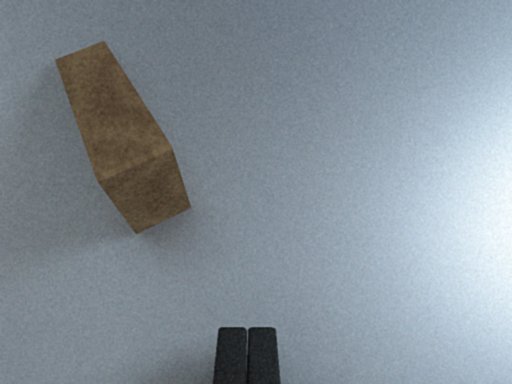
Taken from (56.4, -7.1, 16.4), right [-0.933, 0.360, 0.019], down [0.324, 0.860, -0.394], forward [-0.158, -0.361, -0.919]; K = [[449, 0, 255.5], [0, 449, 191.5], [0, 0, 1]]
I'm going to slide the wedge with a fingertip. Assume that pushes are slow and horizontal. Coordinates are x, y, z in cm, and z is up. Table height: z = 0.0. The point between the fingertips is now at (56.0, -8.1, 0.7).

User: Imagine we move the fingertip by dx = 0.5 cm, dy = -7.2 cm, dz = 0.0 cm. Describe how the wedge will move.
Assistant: It slides, and turns counterclockwise by about 5° (seen from above).

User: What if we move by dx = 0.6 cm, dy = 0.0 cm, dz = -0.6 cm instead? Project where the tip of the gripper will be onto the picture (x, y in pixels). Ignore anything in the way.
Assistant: (231, 357)

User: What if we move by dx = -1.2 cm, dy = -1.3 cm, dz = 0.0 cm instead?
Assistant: (265, 299)

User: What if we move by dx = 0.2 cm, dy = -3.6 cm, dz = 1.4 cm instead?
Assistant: (202, 241)

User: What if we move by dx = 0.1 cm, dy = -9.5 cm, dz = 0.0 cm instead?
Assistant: (162, 121)
